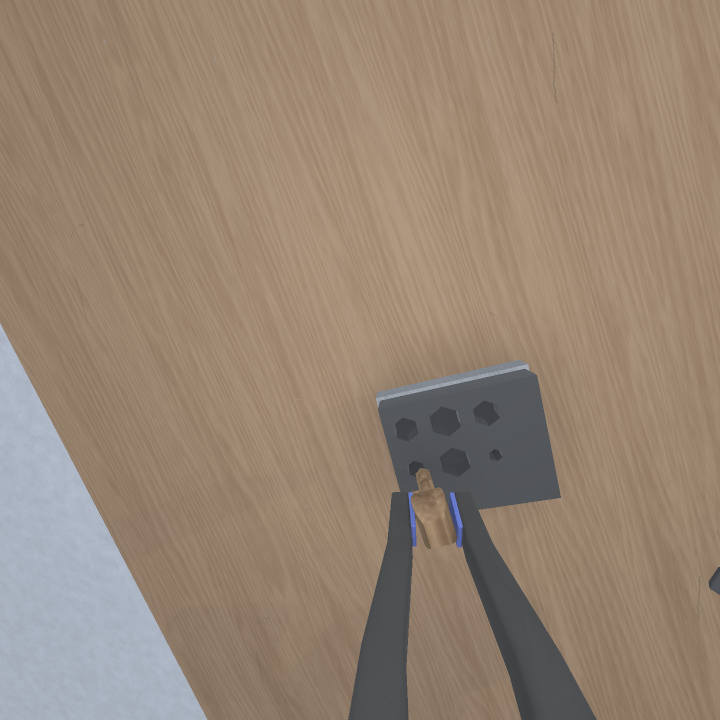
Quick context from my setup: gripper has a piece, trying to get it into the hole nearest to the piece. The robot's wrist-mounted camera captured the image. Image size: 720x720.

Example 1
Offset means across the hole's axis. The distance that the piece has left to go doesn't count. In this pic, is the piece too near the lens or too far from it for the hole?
Too far
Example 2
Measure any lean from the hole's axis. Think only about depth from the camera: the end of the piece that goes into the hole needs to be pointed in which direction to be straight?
Toward the camera
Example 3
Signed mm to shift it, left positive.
3.6 mm
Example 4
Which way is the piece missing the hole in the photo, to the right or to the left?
It's missing it to the right.
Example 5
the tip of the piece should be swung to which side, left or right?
right
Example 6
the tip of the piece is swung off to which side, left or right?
left
